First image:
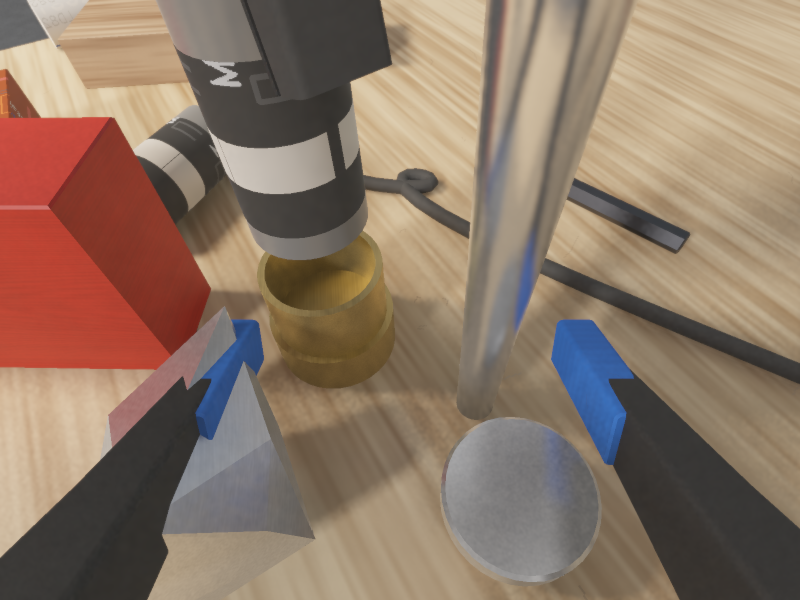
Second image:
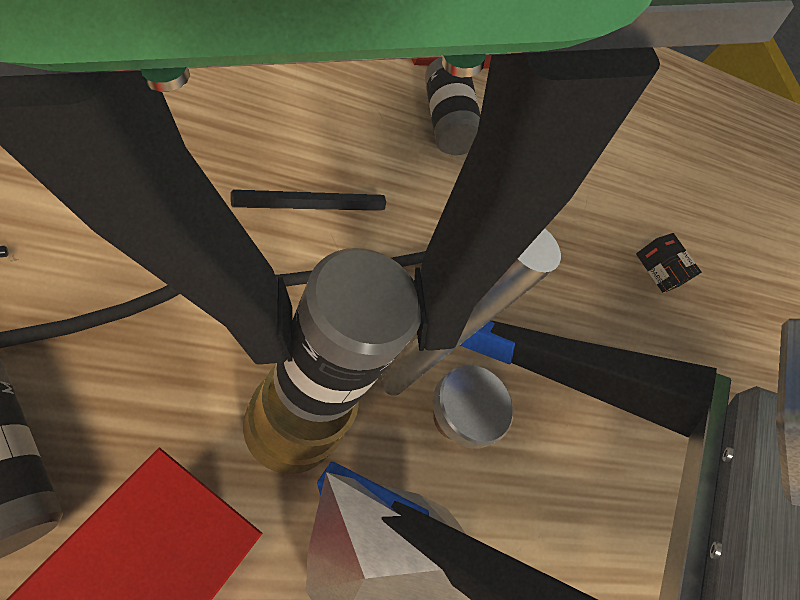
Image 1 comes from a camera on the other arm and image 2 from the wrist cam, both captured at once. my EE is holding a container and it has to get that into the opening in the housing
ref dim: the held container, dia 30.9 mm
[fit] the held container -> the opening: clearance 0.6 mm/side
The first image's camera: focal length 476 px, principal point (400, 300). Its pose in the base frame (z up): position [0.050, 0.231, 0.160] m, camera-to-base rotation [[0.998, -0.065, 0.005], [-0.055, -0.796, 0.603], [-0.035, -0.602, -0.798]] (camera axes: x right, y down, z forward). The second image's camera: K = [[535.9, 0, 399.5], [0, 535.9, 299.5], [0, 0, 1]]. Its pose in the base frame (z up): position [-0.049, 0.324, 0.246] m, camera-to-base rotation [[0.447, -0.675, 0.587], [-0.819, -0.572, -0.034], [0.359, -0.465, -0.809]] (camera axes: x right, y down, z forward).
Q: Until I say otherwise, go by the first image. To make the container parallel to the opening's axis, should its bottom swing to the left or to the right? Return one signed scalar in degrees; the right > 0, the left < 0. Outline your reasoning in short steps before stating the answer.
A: Bottom at (311, 222)
30 mm back along its center line: (283, 119)
If it were straight, that would be at (285, 121)
The difference has a component of 1.8 px to the left
At about 4.66 px/mm, that's 1.8 / 4.66 = 0.4 mm
Its top leans asin(0.4 / 30) = 1° that way, so its bottom points to the right
Answer: -1

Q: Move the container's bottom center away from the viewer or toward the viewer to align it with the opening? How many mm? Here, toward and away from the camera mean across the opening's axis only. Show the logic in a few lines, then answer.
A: The first image: bottom at (311, 222), opening at (320, 265)
The second image: bottom at (318, 379), opening at (311, 396)
Let g be the gap along the axis, d the offset away from the first image's camera, and s the offset to the right in the first image
s ≈ 0.6 mm
In the first image it looks 11.5 mm out along the axis: 0.68 g + 0.74 d = 11.5
In the second image it looks -1.7 mm across the axis (right is positive): -0.97 d - 0.23 s = -1.7
Solving: g = 15.2 mm, d = 1.6 mm
Answer: Toward, 1.6 mm

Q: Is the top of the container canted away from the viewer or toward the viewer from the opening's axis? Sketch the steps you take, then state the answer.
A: If it were straight, the container would be seen about 48° from end-on
It's seen about 49° from end-on
Its top leans 49 - 48 = 1° away from the viewer, so its bottom points toward the viewer
Answer: Away

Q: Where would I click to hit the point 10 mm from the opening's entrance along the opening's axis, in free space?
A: (313, 241)

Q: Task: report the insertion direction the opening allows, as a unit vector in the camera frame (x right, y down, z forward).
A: [0.04, 0.60, 0.80]

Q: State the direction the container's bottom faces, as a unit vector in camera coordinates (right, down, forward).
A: [0.06, 0.62, 0.78]

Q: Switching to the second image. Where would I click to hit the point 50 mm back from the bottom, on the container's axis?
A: (355, 316)

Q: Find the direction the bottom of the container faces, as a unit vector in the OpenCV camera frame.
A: [-0.33, 0.47, 0.82]

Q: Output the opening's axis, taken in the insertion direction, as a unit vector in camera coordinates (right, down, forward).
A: [-0.36, 0.47, 0.81]

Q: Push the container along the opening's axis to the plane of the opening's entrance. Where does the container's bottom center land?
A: (308, 393)

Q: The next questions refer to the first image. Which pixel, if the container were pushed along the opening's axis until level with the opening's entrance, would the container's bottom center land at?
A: (321, 260)

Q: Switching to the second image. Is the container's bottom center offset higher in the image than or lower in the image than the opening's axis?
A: Higher

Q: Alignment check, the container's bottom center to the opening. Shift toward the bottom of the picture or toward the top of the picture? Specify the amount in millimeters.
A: Down, 1.0 mm

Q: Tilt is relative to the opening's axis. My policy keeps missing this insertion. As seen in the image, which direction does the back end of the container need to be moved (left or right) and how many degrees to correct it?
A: Right, 2 degrees
